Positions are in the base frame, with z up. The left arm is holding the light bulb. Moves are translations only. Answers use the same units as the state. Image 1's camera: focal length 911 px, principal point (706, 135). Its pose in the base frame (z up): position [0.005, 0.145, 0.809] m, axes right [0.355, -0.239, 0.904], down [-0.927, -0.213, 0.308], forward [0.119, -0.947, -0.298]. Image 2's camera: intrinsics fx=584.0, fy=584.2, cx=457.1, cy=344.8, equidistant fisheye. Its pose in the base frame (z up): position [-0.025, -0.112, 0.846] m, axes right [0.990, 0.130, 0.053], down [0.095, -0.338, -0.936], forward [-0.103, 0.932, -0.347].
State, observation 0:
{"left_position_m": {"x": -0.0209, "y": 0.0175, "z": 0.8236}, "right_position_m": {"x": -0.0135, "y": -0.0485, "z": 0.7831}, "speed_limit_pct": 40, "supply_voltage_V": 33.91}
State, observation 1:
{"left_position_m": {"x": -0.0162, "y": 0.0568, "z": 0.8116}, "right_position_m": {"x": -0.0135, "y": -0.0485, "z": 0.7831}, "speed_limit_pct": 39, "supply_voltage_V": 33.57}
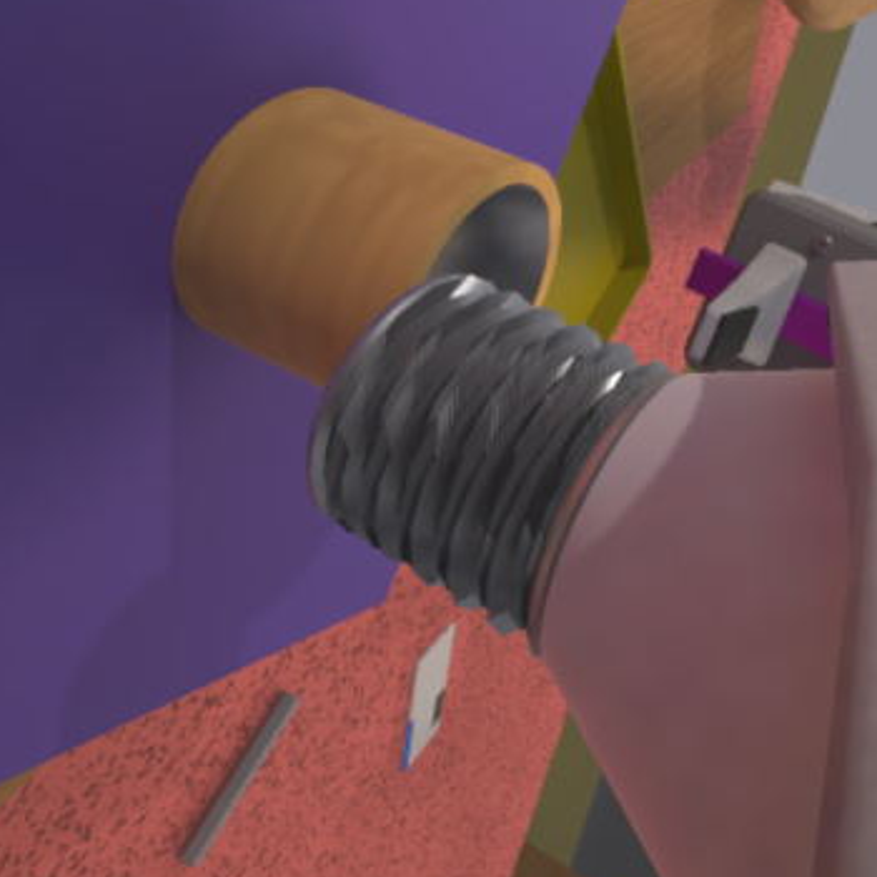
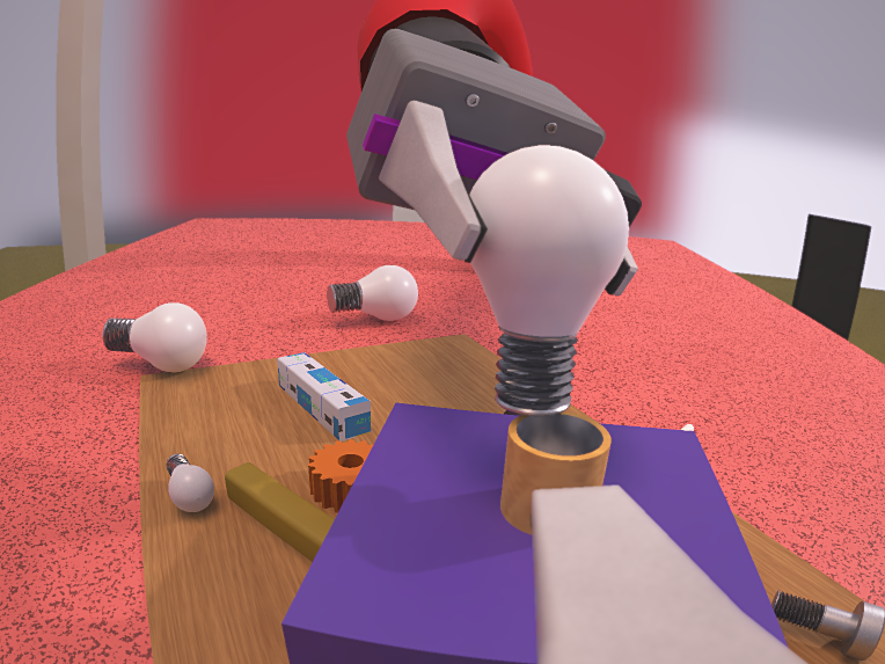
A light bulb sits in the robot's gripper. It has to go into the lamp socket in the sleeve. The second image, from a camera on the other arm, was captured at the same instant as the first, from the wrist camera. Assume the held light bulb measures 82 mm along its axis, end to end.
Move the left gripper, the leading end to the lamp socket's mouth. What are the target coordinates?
{"x": -0.0071, "y": 0.0428, "z": 0.8086}

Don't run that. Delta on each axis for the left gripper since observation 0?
{"x": 0.0047, "y": 0.0393, "z": -0.0120}
